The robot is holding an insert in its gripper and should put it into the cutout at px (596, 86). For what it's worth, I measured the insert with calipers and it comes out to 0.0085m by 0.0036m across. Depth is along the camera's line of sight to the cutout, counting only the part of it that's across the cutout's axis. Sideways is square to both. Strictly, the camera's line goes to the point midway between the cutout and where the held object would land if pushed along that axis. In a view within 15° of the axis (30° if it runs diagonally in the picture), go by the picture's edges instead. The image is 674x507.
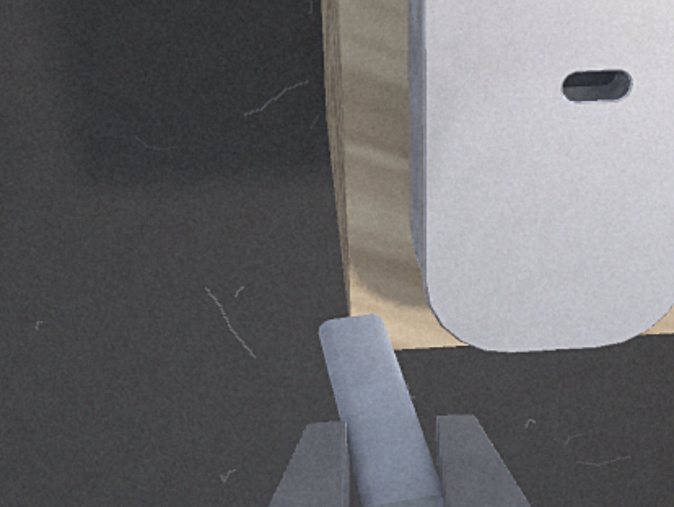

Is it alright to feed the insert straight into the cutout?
Not yet. Swing the insert's back end 4.7 degrees left and 4.6 degrees closer to the camera, pivoting on its tip. Shift the insert 40 mm right and 14 mm closer to the camera. Then push it straight in.
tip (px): [351, 328]
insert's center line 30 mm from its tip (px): [398, 483]
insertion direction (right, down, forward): [-0.07, -0.44, 0.90]
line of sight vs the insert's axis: 34.0 degrees
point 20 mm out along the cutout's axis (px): [643, 142]
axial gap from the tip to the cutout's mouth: 11 mm
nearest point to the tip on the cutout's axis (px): [620, 115]
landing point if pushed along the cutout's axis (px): [346, 288]
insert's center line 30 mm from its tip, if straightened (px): [367, 475]
